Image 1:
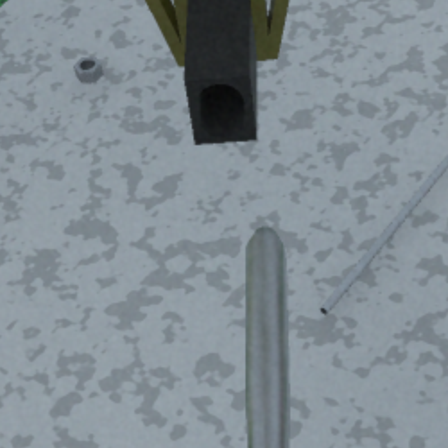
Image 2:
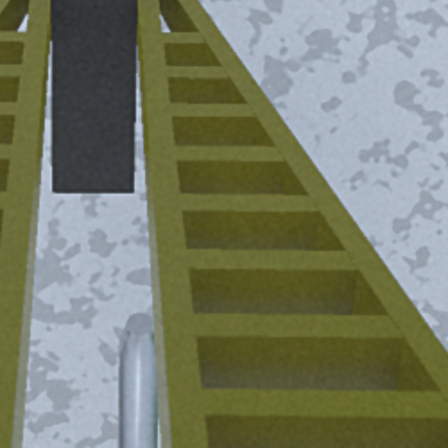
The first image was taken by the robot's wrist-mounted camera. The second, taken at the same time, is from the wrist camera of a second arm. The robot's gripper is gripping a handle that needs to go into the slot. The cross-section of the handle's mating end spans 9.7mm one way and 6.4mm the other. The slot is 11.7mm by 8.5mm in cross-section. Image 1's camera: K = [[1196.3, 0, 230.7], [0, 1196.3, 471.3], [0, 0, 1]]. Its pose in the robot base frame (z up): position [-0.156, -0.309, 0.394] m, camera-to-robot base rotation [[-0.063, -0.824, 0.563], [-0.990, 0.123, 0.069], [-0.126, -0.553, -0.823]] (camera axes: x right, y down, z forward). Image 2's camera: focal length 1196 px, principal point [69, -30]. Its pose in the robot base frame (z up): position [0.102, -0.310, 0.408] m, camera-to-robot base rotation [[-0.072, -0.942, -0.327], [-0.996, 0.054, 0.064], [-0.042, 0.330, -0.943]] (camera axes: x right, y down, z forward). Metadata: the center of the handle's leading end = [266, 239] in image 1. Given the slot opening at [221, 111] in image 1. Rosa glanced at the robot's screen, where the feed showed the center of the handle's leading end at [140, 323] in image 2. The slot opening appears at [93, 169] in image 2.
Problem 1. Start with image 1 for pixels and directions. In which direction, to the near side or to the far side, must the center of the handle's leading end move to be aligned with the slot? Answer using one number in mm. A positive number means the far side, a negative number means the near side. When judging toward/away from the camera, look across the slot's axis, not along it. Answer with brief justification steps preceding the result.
Image 1: leading end at [266, 239], slot at [221, 111]
Image 2: leading end at [140, 323], slot at [93, 169]
Let g be the gap along the axis, d the offset away from image 1's camera, and s the offset to the right in image 1
s ≈ 7.8 mm
In image 1 it looks 20.3 mm out along the axis: 0.62 g + 0.78 d - 0.02 s = 20.3
In image 2 it looks 23.6 mm out along the axis: 0.88 g - 0.46 d - 0.05 s = 23.6
Solving: g = 28.9 mm, d = 3.2 mm
Final answer: -3.2
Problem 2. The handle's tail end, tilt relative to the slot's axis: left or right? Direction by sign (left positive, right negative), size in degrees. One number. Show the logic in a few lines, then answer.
Leading end at [266, 239]
30 mm back along its center line: [267, 378]
If it were straight, that would be at [267, 378]
The difference has a component of 0.0 px left
At about 6.54 px/mm, that's 0.0 / 6.54 = 0.0 mm
Its tail end leans asin(0.0 / 30) = 0° that way
Final answer: 0
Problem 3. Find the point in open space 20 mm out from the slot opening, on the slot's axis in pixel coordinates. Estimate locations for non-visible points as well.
[219, 188]
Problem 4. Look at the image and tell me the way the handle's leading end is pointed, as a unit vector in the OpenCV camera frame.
[0.01, -0.82, 0.57]
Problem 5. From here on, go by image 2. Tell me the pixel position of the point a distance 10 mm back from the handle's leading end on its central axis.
[139, 377]
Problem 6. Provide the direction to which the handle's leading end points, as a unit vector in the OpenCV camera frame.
[0.00, -0.95, -0.31]
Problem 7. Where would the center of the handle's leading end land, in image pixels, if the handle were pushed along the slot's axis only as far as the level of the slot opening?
[143, 157]
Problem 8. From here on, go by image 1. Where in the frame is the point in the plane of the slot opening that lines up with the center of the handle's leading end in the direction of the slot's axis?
[264, 126]
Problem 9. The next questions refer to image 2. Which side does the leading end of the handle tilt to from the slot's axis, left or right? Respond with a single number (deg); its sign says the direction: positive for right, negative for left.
0
